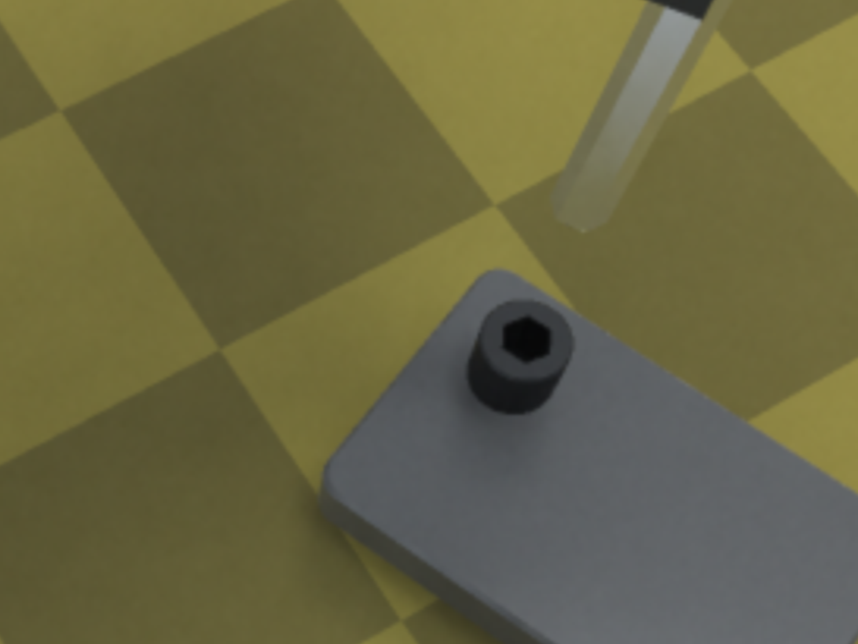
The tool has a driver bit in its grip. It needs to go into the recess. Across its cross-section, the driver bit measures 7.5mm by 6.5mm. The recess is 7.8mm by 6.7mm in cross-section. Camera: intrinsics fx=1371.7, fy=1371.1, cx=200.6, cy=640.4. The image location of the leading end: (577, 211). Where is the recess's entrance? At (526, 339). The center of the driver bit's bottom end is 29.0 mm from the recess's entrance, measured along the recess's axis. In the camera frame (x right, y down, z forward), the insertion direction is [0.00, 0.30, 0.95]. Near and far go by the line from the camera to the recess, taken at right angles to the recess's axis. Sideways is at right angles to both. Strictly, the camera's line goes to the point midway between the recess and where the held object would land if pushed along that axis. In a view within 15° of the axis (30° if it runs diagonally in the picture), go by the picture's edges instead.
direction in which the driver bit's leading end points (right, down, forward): [-0.14, 0.44, 0.89]
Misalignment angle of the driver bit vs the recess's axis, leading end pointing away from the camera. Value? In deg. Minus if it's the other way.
-11
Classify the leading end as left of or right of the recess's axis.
left
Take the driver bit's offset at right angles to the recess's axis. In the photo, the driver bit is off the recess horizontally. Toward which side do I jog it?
The right side
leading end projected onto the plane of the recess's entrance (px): (522, 336)
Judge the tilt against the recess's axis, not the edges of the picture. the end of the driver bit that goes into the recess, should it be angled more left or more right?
right
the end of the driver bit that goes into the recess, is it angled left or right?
left
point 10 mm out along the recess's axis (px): (544, 300)
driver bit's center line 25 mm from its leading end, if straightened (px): (641, 64)
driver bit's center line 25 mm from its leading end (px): (669, 38)
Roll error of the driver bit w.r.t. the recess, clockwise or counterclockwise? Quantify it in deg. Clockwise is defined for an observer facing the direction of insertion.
counterclockwise, 12 degrees
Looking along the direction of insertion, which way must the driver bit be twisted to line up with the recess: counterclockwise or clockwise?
clockwise
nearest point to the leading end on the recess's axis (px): (581, 215)
